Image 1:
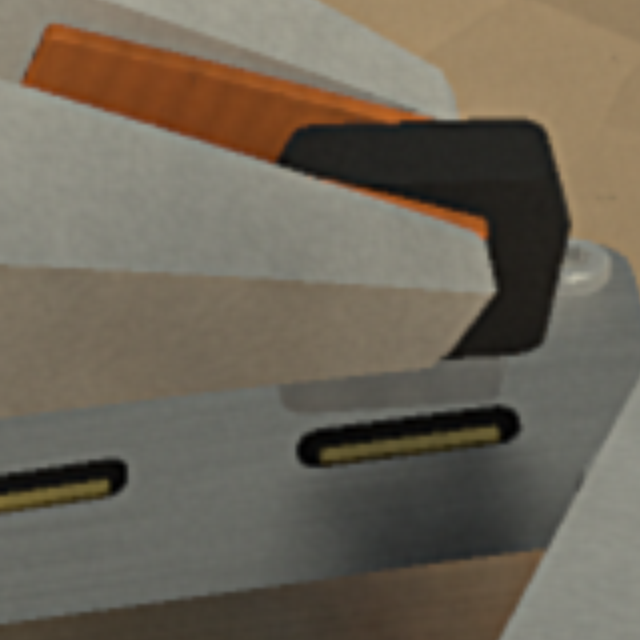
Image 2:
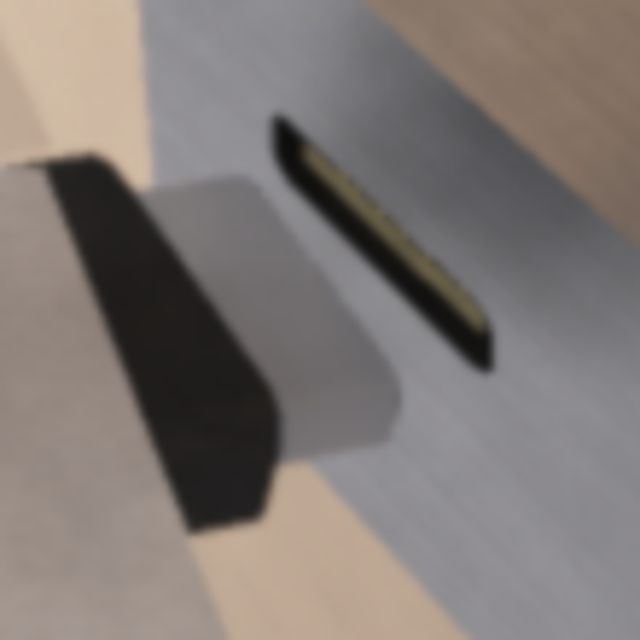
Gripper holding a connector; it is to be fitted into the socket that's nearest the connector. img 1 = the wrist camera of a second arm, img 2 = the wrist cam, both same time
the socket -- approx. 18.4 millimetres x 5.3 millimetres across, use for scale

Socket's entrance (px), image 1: [408, 436]
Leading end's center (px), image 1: [390, 385]
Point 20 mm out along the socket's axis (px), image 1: [379, 229]
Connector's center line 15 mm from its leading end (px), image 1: [407, 259]
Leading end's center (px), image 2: [311, 304]
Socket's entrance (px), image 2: [377, 240]
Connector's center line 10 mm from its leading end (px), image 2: [129, 336]
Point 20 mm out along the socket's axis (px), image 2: [41, 426]
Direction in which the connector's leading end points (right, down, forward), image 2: [0.93, -0.13, 0.33]
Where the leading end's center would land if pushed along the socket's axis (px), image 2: [387, 262]
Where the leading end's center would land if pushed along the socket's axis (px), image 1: [397, 430]
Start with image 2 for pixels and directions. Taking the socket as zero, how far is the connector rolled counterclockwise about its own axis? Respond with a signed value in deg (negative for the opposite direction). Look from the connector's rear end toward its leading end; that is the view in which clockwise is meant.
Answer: 4.1
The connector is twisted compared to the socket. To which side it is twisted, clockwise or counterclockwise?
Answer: Counterclockwise
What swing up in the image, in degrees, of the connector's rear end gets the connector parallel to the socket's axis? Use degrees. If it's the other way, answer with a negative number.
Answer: -17.0
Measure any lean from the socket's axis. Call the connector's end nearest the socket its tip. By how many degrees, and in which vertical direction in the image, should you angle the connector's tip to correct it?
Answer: 17.0° up
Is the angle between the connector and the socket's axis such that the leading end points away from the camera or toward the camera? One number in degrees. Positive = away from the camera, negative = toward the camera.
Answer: 6.8
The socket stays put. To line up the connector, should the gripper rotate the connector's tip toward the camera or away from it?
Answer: Rotate the tip 6.8° toward the camera.
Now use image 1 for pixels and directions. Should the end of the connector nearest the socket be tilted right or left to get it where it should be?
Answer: right
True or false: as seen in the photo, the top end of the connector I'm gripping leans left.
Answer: False
